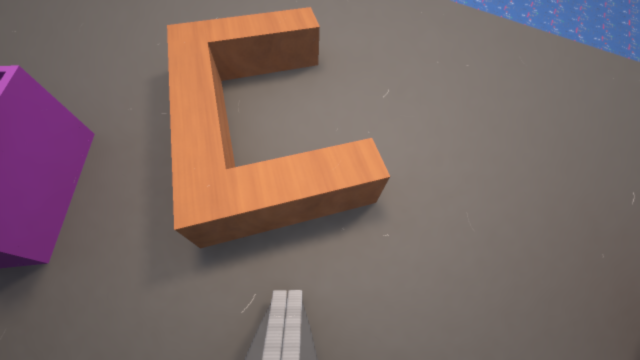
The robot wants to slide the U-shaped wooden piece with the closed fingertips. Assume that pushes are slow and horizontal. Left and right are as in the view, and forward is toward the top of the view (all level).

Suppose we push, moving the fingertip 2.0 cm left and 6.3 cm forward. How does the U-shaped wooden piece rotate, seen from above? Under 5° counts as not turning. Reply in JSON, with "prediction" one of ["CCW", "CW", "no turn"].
{"prediction": "no turn"}
